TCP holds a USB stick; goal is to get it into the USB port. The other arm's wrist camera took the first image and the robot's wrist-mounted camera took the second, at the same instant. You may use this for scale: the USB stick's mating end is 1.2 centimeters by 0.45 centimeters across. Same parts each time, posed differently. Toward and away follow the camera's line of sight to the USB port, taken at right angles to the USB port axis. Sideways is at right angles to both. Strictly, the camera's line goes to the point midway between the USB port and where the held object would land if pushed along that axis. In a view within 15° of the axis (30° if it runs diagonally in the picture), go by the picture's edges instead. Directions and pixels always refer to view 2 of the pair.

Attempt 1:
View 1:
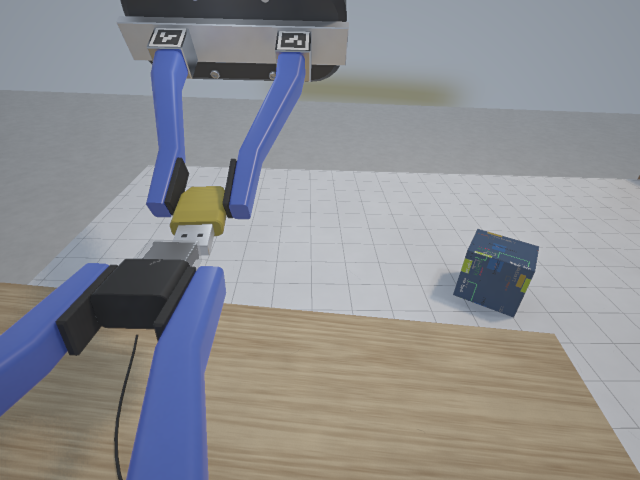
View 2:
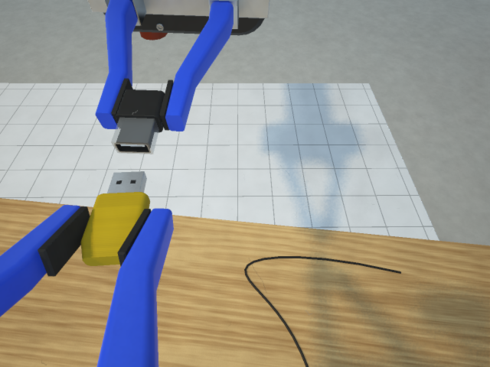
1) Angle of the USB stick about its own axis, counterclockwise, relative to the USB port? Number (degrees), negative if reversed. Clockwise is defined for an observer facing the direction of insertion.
0
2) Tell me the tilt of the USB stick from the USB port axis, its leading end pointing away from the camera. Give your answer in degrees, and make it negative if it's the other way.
12
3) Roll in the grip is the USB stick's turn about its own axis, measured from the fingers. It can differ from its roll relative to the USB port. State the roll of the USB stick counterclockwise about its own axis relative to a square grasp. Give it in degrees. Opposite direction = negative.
1
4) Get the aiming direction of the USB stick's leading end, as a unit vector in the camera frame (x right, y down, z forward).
[-0.08, -0.75, 0.66]

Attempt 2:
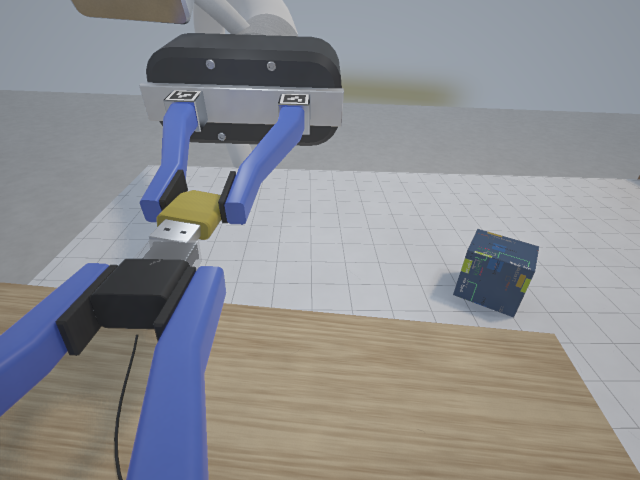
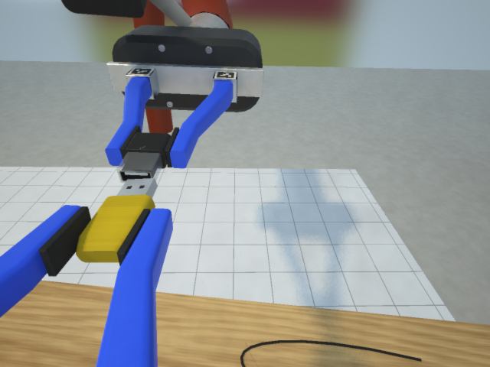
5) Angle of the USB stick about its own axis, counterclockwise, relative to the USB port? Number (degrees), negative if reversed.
8
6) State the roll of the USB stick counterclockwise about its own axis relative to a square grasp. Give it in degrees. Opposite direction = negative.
8
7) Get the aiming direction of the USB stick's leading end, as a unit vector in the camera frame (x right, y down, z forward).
[0.07, -0.62, 0.79]
